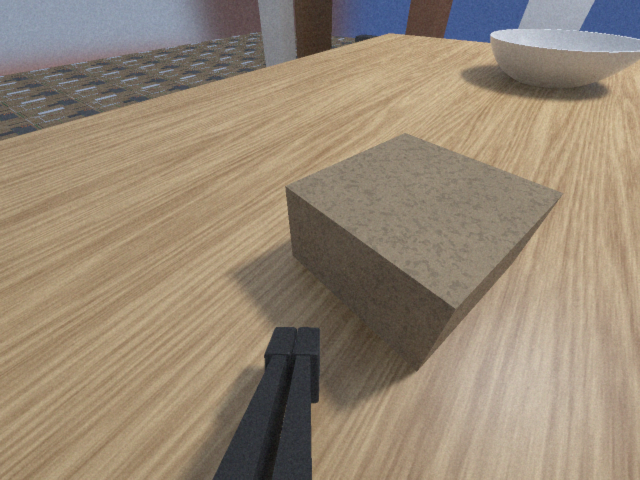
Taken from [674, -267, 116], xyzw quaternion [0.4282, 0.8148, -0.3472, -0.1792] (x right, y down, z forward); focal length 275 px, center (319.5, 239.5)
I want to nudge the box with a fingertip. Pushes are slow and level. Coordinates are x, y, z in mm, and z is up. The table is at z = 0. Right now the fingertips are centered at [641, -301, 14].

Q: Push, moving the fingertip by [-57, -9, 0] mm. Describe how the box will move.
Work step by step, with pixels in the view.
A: The push goes from [297, 348] to [352, 249].
In the view, it goes mostly up.
The center of mass is at [409, 228]. Projected to the push's height, it's at [405, 242].
The push's line passes left of the center of mass.
Pushing up, left of the center of mass, turns it clockwise.
Answer: It slides, and turns clockwise by about 15° (seen from above).
